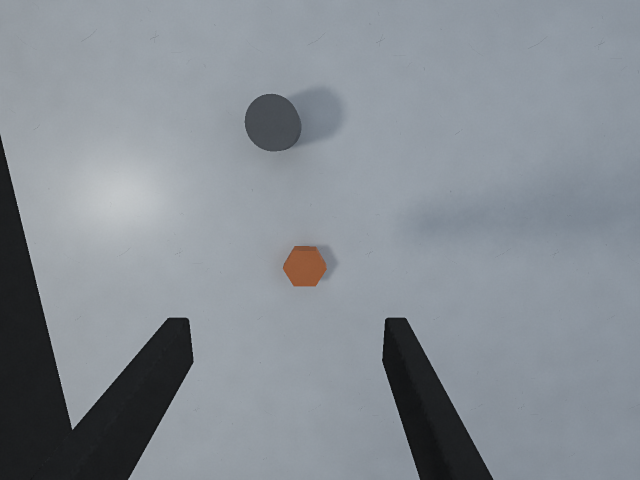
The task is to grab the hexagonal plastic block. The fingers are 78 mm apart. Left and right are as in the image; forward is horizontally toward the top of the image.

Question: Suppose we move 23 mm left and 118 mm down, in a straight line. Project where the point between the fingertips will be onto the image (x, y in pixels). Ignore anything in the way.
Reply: (269, 251)

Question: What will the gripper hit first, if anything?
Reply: Nothing

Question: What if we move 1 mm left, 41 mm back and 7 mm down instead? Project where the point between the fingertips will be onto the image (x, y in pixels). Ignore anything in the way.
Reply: (289, 411)

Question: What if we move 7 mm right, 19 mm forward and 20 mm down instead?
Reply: (306, 278)

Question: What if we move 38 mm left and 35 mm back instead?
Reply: (202, 413)

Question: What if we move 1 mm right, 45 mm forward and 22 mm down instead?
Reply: (290, 221)

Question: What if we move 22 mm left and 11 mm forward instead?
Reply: (231, 317)

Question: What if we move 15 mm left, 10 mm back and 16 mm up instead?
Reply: (245, 390)

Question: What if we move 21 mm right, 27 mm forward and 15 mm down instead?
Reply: (337, 265)

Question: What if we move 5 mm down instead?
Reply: (289, 333)
